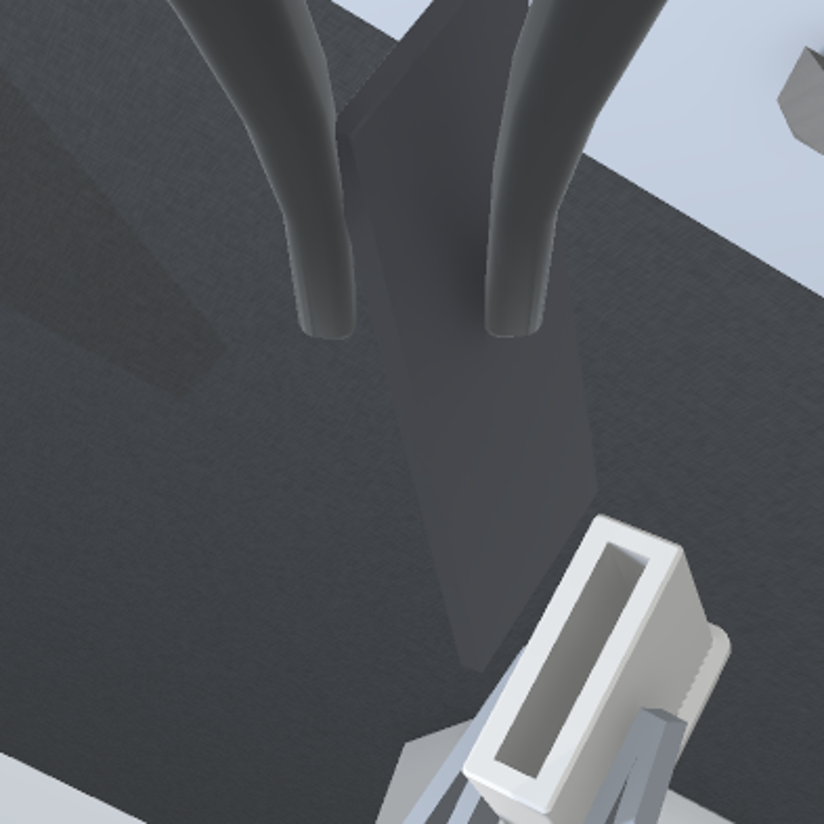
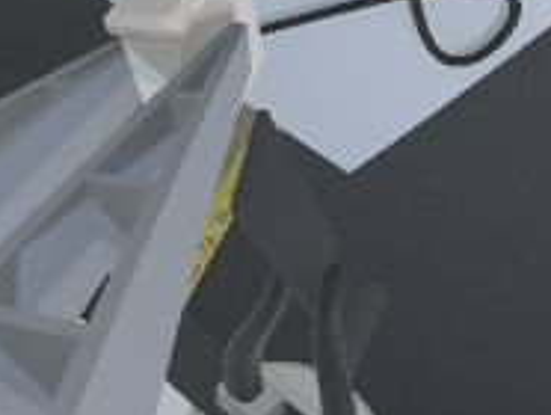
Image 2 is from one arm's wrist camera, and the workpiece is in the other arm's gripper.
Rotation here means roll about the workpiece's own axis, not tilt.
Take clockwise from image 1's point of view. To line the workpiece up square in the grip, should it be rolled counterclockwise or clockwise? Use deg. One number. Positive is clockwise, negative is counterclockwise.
-31

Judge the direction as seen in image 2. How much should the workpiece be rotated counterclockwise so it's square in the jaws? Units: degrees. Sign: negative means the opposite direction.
-31

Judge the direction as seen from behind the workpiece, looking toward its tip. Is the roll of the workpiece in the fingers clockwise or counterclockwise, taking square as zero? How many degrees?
31° clockwise

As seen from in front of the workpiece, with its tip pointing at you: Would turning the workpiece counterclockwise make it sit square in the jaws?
no
